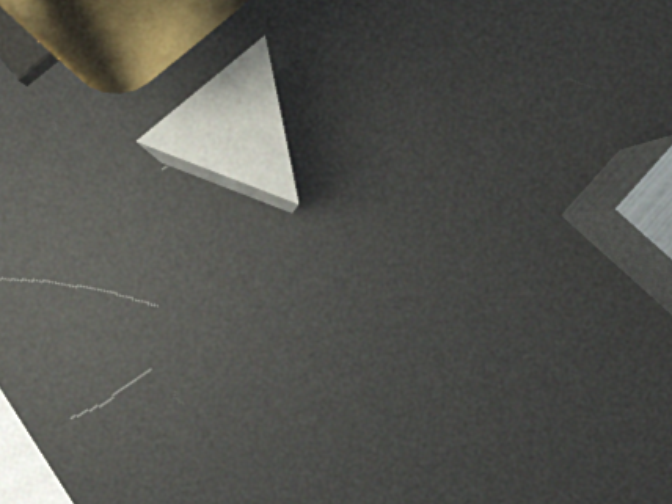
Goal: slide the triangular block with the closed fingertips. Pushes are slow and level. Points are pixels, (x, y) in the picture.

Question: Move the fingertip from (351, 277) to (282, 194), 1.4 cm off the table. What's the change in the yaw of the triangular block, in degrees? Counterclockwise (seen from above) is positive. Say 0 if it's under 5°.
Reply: 0
